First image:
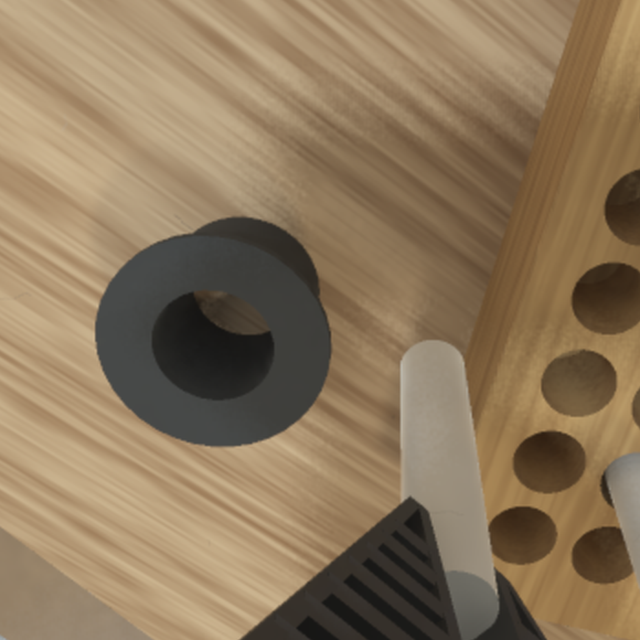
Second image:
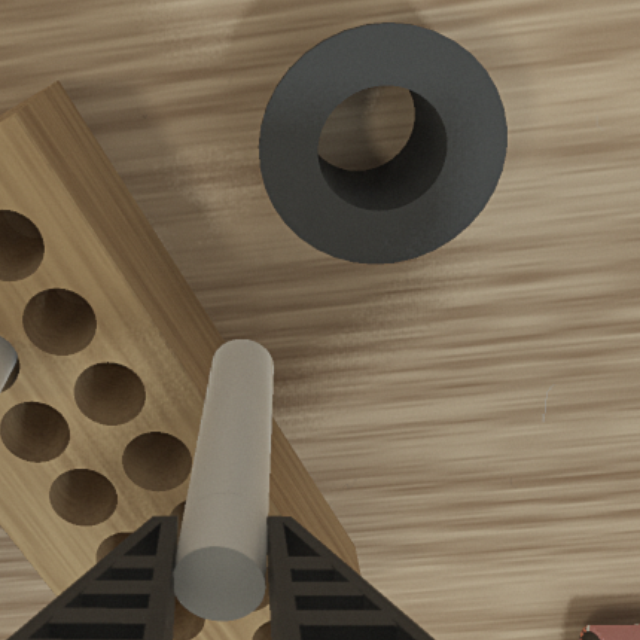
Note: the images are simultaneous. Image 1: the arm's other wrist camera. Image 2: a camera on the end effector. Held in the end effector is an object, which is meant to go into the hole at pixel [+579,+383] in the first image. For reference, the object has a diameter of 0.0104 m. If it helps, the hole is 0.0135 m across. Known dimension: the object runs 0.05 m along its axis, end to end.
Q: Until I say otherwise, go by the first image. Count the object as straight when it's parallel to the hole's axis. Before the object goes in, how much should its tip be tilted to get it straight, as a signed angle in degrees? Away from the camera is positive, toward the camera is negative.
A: +3°
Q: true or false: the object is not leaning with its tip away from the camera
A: true
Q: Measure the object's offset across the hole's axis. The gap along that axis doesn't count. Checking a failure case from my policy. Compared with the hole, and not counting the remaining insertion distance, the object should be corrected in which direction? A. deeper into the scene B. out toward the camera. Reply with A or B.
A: A
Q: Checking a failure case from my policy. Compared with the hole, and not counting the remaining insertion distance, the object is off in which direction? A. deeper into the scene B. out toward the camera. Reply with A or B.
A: B
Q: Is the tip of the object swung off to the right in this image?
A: No.
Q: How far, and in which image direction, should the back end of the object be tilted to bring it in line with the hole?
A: 2° to the left
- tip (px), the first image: (432, 365)
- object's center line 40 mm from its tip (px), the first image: (445, 541)
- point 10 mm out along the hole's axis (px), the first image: (588, 414)
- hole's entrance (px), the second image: (109, 394)
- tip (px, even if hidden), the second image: (242, 364)
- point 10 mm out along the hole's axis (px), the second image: (101, 424)
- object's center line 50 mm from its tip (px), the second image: (218, 583)
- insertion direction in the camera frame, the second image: [0.03, -0.32, 0.95]
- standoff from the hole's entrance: 10.0 mm
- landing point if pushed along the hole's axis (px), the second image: (242, 337)
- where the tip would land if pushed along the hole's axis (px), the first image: (432, 337)
